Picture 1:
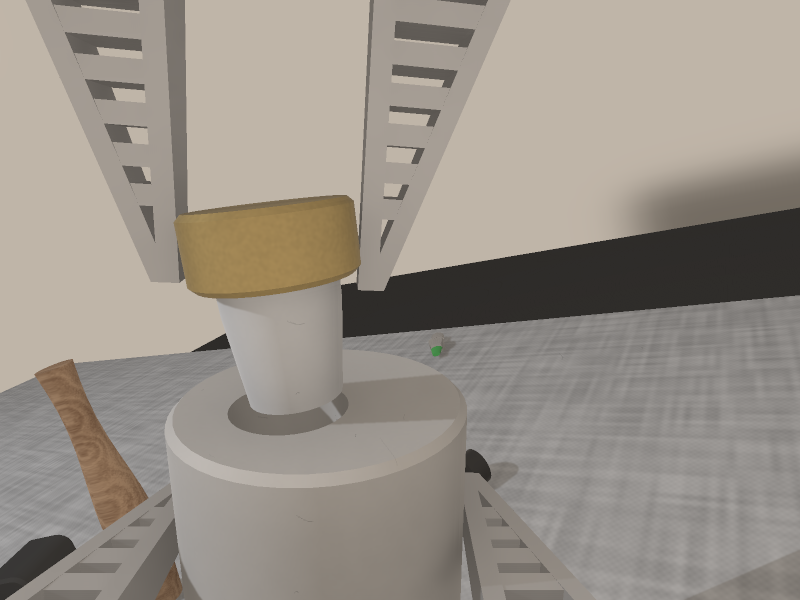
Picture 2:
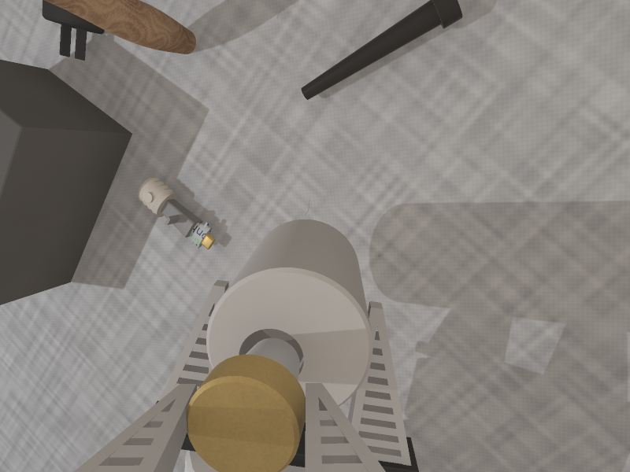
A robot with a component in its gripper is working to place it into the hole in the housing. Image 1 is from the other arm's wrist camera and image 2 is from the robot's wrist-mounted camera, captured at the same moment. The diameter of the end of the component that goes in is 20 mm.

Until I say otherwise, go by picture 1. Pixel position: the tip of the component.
(296, 393)
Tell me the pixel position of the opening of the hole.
(289, 406)
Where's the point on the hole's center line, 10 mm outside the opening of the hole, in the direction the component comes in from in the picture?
(286, 352)
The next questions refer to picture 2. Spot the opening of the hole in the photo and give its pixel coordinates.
(271, 358)
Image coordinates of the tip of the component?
(274, 361)
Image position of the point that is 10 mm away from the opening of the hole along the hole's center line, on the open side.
(265, 376)
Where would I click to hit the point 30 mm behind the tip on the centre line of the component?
(243, 424)
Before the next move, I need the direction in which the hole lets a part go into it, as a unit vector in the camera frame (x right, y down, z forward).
[0.05, -0.23, 0.97]
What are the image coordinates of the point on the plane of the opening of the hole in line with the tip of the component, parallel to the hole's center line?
(275, 358)
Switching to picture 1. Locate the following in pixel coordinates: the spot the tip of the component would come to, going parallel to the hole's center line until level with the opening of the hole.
(297, 405)
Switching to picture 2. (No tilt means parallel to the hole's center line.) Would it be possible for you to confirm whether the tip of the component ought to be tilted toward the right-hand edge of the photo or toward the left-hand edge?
It ought to be tilted toward the left-hand edge.
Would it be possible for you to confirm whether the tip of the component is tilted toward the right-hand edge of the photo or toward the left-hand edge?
It is tilted toward the right-hand edge.
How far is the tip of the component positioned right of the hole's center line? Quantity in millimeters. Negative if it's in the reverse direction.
1.3
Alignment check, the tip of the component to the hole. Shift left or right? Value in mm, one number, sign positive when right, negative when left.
-1.3
